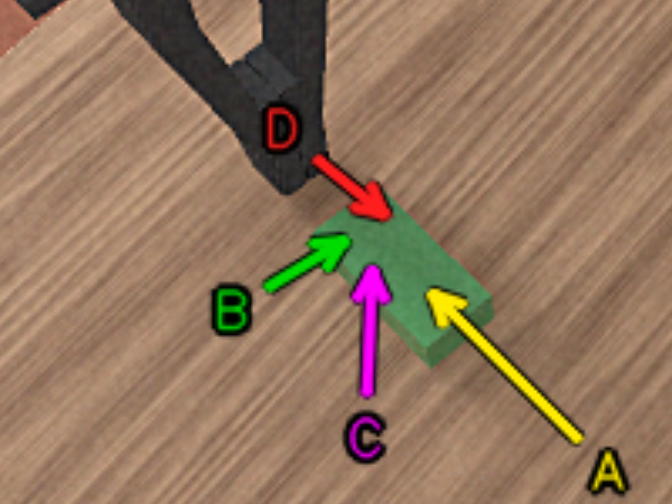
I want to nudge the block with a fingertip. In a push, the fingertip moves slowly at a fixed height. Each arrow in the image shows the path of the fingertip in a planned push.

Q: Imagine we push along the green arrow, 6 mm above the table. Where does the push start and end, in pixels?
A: From [269, 286] to [343, 241]

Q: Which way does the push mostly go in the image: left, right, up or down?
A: right

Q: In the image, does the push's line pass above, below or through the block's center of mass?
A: Above it

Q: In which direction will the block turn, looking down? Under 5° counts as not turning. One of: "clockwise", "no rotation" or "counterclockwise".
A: clockwise
